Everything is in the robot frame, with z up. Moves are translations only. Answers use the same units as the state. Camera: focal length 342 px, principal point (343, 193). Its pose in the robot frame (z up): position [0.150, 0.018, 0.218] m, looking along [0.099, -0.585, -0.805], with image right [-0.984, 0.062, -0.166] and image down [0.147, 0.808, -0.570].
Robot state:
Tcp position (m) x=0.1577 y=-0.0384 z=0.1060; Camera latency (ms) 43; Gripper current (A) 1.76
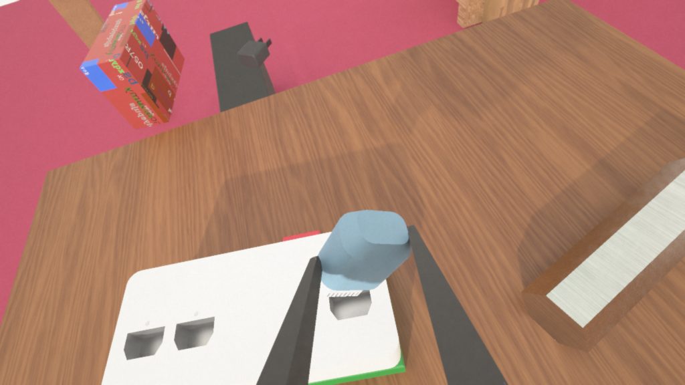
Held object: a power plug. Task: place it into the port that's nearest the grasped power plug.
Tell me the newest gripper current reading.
1.76 A
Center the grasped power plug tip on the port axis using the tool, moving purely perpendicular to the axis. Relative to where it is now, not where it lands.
x=-0.0007 y=0.0005 z=0.0000
